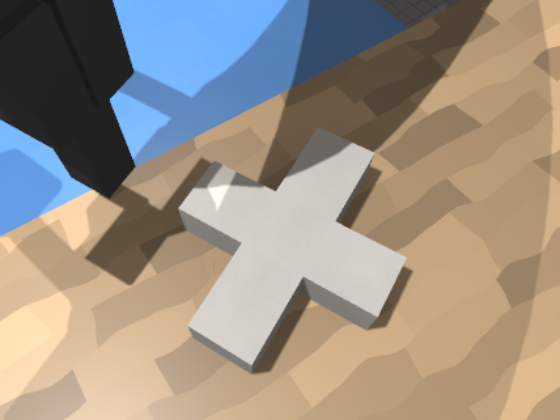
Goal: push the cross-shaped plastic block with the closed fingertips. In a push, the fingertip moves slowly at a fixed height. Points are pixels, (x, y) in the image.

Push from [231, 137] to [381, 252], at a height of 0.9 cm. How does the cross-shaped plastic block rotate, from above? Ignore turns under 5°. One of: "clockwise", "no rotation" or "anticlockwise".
clockwise
